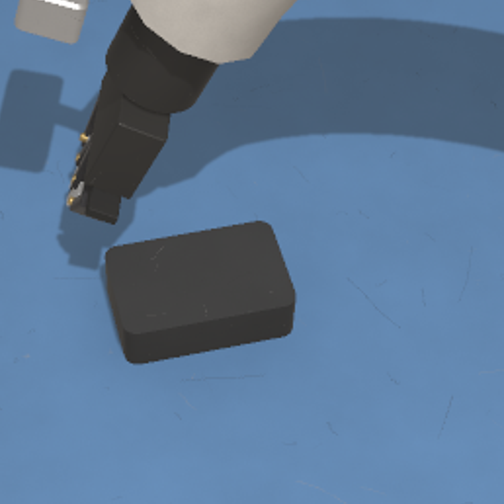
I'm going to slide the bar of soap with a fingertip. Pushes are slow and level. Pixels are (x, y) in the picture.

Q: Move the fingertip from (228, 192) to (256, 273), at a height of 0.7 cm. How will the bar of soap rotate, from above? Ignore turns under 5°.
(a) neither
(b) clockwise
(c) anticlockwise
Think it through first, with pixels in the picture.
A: In the picture, it goes mostly down.
The center of mass is at (199, 291). Projected to the push's height, it's at (199, 299).
The push's line passes right of the center of mass.
Pushing down, right of the center of mass, turns it clockwise.
Answer: b
